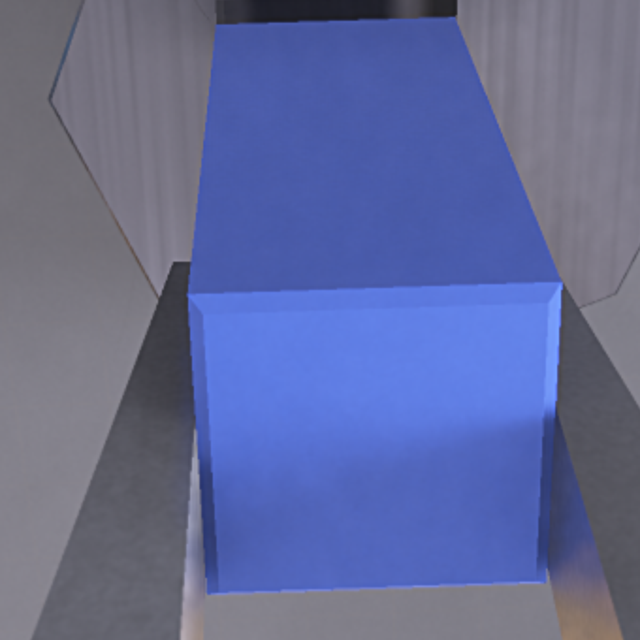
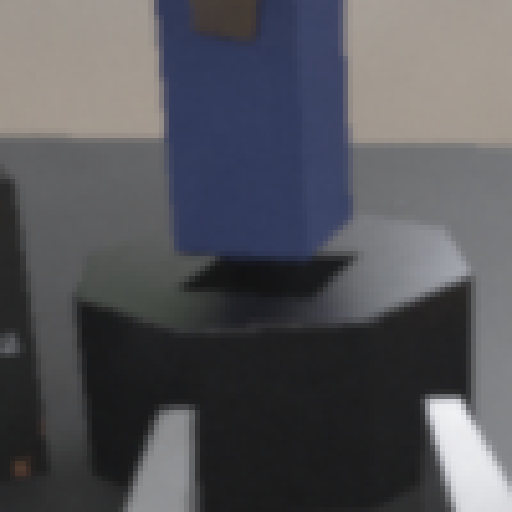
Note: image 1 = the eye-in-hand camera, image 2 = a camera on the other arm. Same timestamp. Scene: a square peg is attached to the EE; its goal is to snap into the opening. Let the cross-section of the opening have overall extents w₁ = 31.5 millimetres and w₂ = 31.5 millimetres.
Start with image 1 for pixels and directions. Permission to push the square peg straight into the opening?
Yes. It's lined up and straight, so guide it straight in.
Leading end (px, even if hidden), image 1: [337, 128]
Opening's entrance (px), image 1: [338, 108]
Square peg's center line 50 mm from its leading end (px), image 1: [360, 320]
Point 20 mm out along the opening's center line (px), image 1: [345, 168]
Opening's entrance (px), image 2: [269, 271]
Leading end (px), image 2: [266, 239]
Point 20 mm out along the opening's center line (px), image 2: [264, 182]
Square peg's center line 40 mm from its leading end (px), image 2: [255, 52]
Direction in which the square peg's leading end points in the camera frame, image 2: [0.06, 0.94, 0.32]
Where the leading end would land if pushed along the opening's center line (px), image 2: [268, 272]
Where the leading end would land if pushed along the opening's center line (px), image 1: [334, 107]
